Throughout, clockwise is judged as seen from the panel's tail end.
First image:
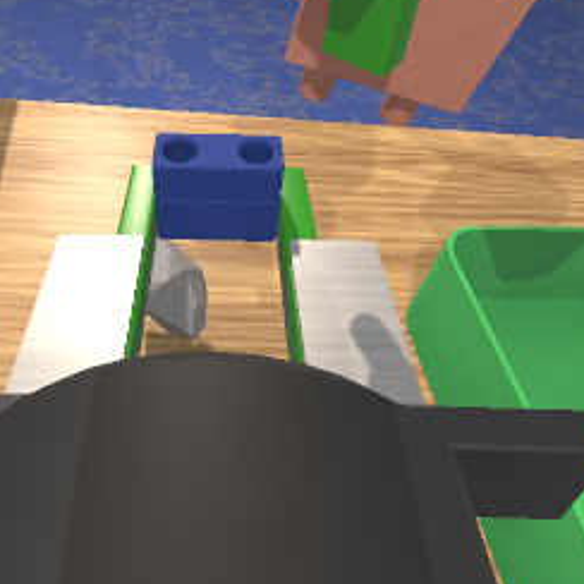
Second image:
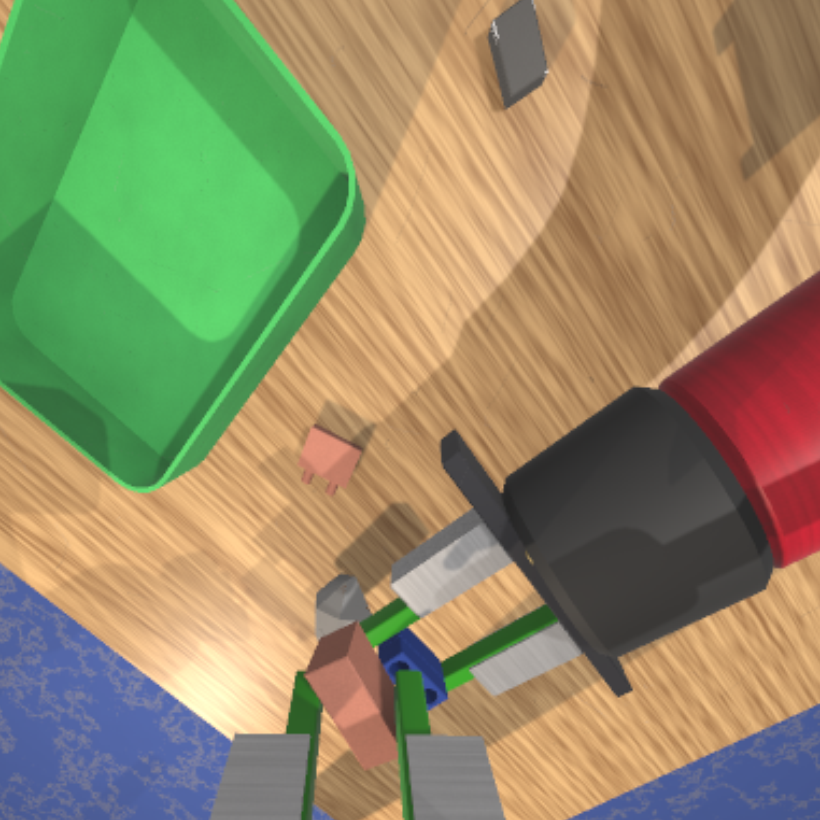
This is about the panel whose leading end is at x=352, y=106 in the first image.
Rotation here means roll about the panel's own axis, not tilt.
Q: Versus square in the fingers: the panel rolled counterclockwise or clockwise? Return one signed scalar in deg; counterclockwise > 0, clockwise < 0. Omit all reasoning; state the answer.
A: +28.9

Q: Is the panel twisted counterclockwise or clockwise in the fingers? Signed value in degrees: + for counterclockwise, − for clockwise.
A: +28.9
